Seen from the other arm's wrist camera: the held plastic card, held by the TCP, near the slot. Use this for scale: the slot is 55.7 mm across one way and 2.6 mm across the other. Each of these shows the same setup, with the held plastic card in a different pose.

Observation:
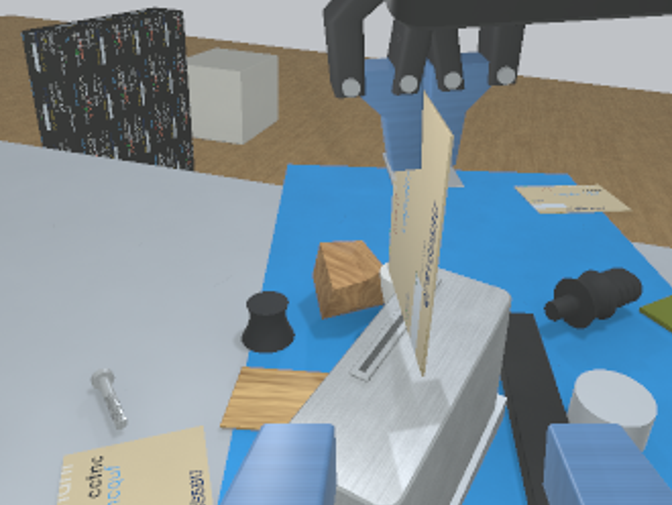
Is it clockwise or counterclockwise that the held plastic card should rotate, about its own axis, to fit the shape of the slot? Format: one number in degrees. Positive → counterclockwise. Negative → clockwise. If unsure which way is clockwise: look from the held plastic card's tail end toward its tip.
-40.1
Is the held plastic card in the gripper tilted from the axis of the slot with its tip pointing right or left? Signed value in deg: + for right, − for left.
-2.3
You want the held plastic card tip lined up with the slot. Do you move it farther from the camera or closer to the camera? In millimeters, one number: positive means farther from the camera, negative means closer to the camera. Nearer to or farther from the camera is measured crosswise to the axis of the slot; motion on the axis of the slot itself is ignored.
6
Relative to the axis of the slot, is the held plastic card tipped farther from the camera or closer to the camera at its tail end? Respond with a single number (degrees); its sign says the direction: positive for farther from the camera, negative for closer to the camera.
-1.7
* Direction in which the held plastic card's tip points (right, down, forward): [-0.05, 0.84, 0.54]

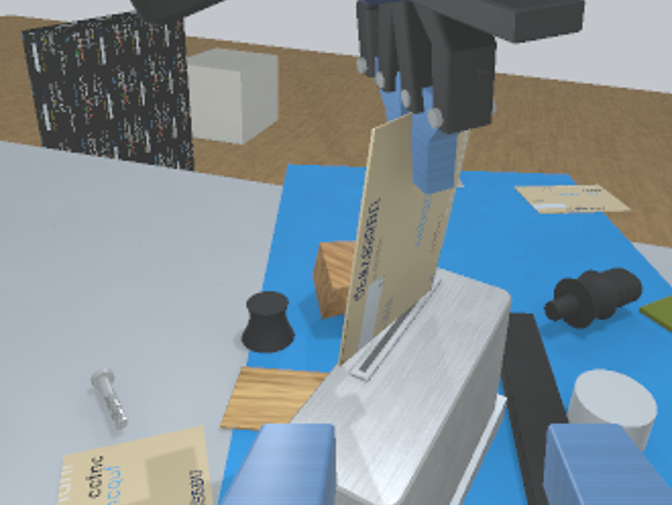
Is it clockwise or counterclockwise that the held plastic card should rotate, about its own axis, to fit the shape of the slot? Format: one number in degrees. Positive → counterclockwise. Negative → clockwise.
9.0
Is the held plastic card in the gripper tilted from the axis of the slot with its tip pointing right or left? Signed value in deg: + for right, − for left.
-7.8
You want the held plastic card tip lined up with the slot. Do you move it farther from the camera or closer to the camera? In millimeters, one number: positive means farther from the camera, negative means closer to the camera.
7
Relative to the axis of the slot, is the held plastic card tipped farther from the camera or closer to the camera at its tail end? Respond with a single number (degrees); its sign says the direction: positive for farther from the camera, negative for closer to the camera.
-1.4
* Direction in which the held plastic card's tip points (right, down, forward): [-0.15, 0.83, 0.53]

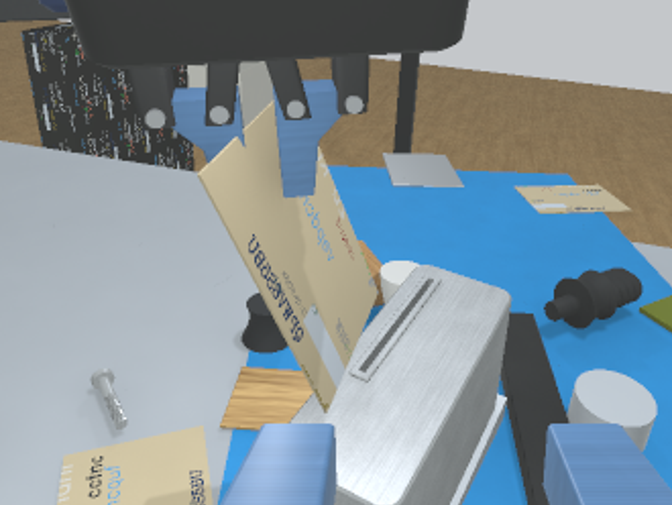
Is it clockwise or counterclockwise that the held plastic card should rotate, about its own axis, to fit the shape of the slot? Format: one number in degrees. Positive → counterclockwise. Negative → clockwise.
-11.8
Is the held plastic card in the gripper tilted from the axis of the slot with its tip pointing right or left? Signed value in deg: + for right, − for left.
17.9
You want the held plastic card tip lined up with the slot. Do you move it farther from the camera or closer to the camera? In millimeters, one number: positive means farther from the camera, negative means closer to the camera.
18
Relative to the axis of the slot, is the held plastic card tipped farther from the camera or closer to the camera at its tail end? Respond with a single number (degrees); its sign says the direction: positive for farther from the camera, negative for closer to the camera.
1.4
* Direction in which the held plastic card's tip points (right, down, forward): [0.29, 0.83, 0.48]

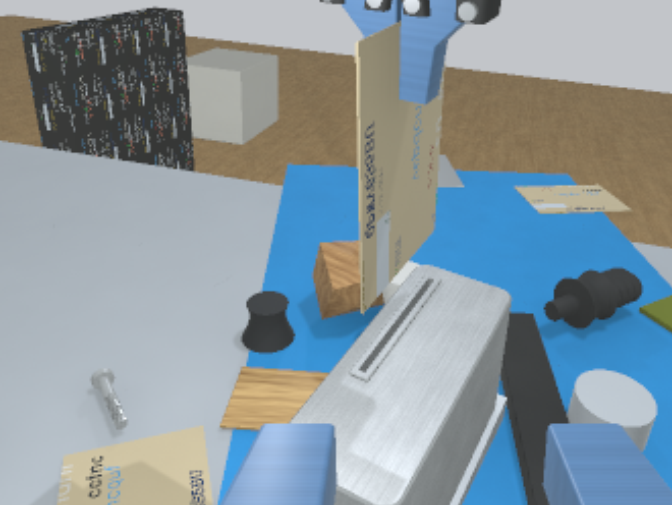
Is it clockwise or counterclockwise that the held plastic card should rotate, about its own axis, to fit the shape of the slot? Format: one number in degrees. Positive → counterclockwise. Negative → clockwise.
0.0
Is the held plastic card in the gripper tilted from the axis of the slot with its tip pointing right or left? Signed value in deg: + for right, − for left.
0.0
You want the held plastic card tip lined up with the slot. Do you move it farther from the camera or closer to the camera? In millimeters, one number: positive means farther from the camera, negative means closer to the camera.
0
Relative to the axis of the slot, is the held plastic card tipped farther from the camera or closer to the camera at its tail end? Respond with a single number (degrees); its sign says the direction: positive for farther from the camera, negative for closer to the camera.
0.0
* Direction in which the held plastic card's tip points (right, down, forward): [-0.01, 0.86, 0.51]

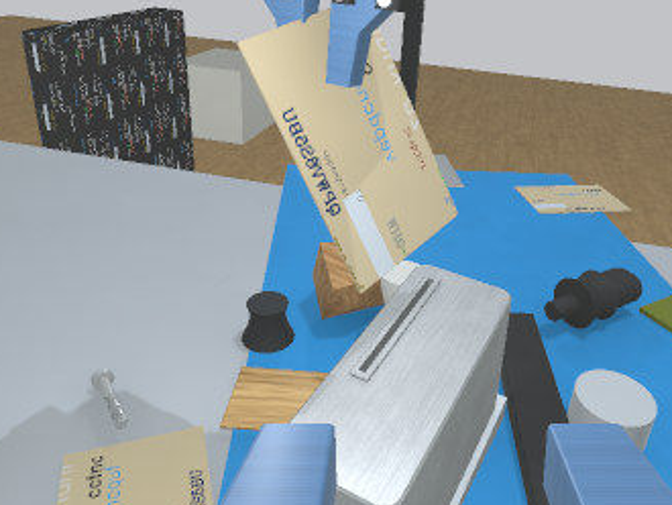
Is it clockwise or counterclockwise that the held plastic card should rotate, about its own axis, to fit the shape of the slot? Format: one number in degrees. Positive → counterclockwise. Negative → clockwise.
13.9
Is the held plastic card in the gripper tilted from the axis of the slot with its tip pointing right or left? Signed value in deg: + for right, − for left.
25.2
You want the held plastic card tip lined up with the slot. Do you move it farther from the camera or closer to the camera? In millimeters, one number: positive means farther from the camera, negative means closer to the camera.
-4
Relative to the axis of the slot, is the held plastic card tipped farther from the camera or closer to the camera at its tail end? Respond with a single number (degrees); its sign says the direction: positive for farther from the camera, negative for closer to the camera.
15.0
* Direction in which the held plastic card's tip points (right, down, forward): [0.40, 0.88, 0.24]

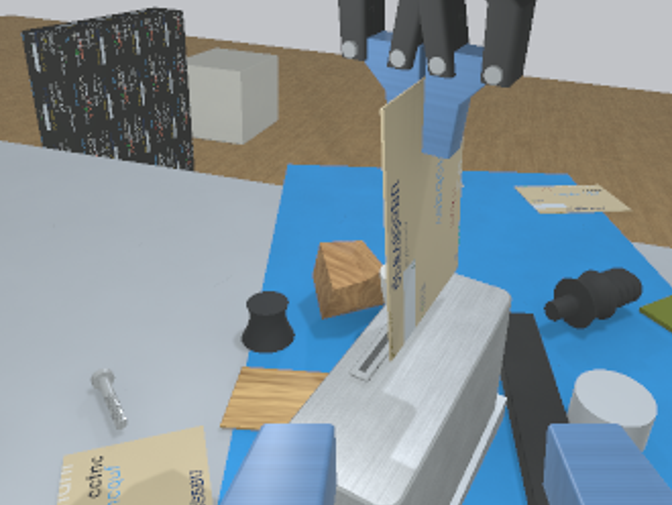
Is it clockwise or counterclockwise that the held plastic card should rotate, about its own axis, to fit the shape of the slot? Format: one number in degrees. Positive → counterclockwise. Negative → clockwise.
0.0
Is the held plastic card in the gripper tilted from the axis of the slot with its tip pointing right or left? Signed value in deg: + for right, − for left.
2.1
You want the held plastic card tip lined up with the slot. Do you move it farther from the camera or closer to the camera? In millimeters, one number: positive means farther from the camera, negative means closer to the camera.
6
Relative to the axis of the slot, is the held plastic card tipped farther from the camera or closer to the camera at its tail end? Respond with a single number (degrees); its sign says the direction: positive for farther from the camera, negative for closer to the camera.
0.0
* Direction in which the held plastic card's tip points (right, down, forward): [0.02, 0.86, 0.51]

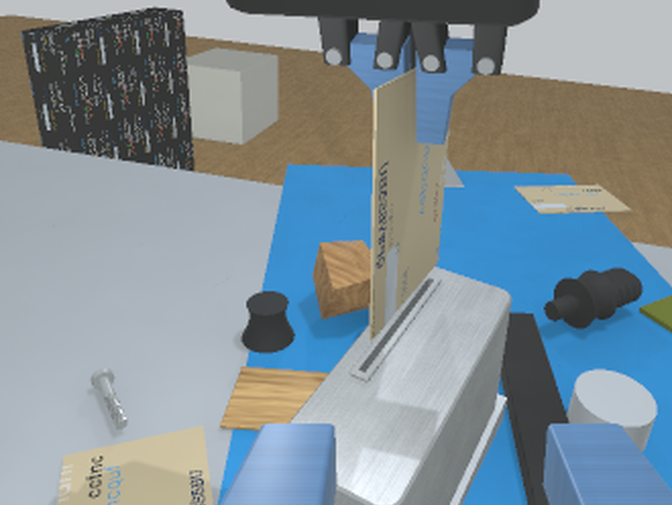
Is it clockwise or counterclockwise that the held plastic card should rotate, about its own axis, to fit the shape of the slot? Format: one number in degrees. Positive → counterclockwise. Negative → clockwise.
-0.1
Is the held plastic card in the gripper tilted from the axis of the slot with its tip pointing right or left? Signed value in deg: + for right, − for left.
-1.0
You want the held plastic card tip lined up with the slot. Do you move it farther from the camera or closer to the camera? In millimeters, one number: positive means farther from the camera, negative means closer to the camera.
-3
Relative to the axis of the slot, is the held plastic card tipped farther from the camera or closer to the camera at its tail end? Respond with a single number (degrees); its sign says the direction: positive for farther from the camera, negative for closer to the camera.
3.5
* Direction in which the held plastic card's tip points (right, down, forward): [-0.03, 0.89, 0.46]

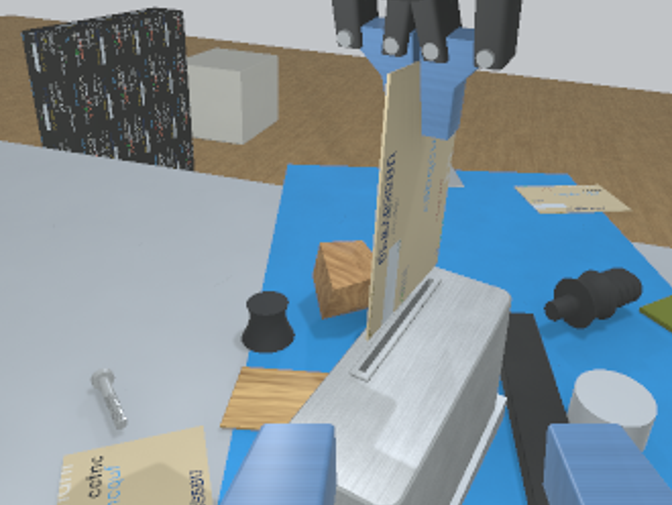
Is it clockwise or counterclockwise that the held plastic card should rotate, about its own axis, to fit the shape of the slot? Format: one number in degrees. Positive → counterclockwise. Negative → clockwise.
0.0
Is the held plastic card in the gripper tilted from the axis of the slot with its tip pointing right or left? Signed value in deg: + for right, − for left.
-3.9
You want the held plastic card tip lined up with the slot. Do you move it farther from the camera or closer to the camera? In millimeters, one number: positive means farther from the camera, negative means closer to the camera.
3
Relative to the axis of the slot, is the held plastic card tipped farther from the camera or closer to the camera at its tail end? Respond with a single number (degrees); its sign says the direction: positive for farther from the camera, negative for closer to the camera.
4.5
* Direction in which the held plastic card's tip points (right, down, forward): [-0.08, 0.89, 0.45]
